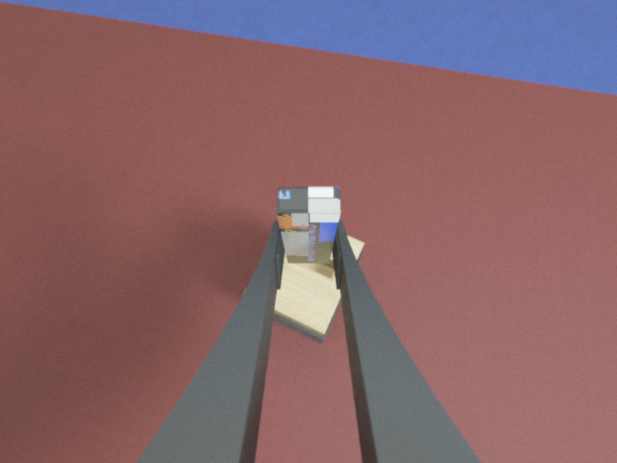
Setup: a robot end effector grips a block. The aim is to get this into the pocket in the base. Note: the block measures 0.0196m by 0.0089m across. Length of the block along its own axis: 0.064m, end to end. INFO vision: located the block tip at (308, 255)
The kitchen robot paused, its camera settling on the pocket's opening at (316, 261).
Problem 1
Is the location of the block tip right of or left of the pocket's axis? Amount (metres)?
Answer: 0.0043 m left
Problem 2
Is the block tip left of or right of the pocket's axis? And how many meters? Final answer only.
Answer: 0.0043 m left
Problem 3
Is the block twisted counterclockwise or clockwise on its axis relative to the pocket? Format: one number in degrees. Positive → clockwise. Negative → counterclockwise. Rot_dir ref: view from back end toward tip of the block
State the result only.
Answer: -25
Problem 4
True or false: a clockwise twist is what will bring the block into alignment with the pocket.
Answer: True
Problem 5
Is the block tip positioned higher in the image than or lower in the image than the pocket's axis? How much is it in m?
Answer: 0.0005 m lower
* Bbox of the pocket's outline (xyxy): [295, 245, 338, 278]
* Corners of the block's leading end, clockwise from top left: (290, 248), (326, 248), (327, 262), (289, 262)
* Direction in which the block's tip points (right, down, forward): [0.00, 0.34, 0.94]
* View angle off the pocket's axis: 15°
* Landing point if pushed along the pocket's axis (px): (308, 262)
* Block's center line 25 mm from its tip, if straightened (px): (308, 238)
